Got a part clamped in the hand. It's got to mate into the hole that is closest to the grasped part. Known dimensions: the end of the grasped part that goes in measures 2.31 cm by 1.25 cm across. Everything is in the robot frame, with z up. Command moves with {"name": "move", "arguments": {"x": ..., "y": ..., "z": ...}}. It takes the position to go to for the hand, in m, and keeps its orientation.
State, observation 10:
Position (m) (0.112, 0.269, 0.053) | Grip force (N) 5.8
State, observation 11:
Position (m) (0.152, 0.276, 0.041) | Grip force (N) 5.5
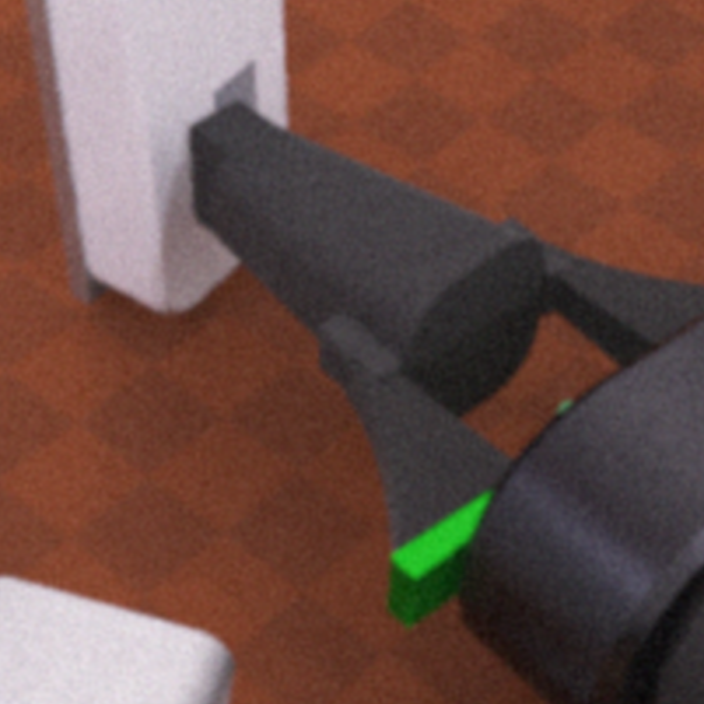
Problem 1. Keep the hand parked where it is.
{"name": "move", "arguments": {"x": 0.152, "y": 0.276, "z": 0.041}}
